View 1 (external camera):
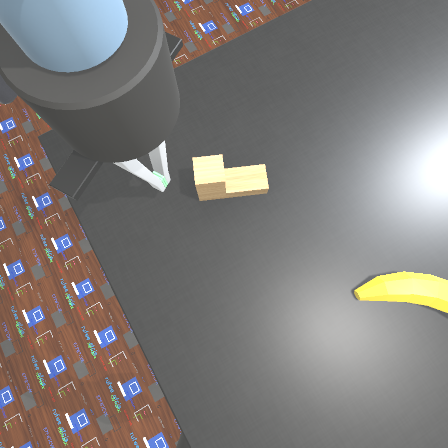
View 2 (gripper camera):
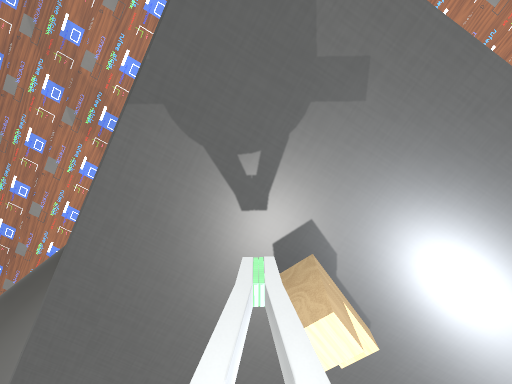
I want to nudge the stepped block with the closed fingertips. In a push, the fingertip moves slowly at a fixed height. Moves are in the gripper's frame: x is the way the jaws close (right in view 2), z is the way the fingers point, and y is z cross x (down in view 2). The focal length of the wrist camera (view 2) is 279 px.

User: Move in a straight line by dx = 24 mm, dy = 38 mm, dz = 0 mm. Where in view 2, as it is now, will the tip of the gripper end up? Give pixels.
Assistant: (306, 332)

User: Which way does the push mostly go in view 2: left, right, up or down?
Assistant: down

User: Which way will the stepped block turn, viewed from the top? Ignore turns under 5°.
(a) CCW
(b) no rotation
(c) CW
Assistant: a
